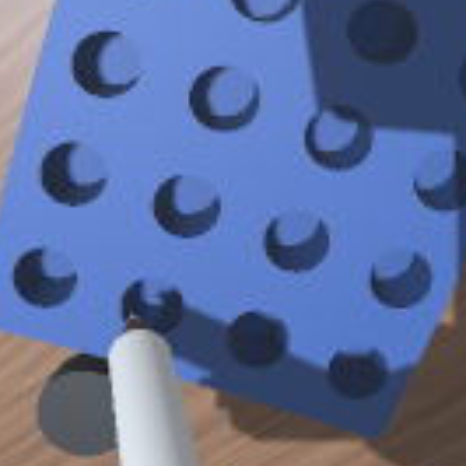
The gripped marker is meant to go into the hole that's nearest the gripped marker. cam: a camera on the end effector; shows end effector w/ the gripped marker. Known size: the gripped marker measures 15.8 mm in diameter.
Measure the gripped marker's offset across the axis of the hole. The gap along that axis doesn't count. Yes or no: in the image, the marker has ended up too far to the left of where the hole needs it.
Yes
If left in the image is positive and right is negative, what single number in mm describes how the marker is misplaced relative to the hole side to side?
+5.1 mm
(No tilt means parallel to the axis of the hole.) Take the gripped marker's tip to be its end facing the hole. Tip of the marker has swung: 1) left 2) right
1
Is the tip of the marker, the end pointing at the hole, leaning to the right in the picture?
No
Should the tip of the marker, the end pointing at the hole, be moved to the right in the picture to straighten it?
Yes
